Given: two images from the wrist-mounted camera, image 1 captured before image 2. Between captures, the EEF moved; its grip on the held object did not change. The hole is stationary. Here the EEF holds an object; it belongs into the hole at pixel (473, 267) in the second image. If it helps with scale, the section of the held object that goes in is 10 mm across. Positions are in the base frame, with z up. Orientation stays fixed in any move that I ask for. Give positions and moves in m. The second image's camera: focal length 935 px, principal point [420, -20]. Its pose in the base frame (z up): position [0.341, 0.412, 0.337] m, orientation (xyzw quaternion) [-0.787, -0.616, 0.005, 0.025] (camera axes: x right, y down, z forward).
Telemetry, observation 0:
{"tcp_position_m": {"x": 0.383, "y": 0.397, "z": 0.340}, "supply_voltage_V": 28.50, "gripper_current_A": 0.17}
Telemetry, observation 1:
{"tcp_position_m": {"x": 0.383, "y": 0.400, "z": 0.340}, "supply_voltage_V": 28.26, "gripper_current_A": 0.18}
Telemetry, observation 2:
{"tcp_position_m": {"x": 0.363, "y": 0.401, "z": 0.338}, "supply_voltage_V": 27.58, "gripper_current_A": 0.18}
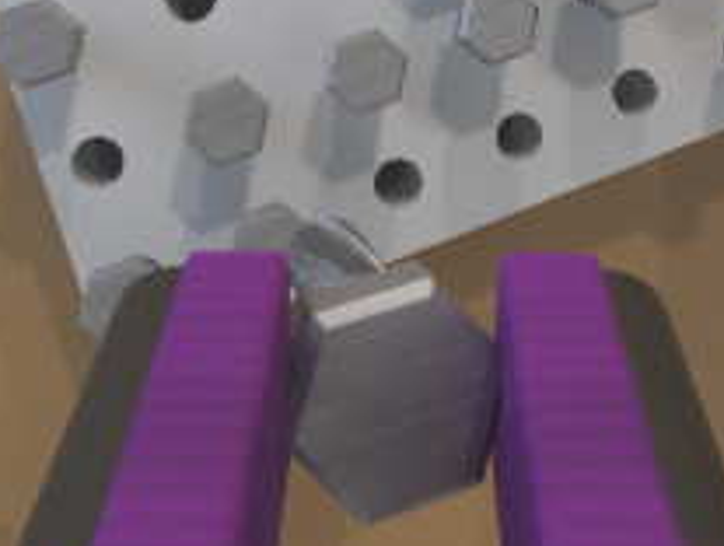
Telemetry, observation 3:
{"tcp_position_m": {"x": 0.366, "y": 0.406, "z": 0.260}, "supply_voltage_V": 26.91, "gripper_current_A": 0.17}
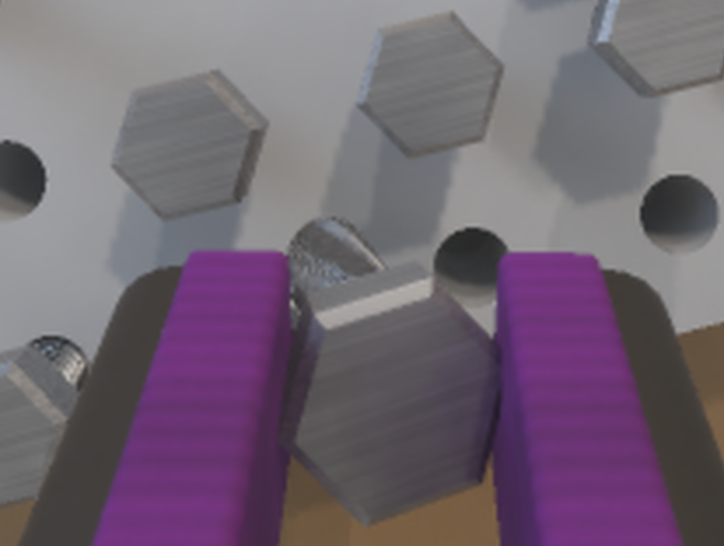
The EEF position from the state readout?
{"x": 0.366, "y": 0.406, "z": 0.260}

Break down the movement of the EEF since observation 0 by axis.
{"x": -0.017, "y": 0.009, "z": -0.080}

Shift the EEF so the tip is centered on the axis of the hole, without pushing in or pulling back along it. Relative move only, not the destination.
{"x": 0.009, "y": 0.017, "z": 0.000}
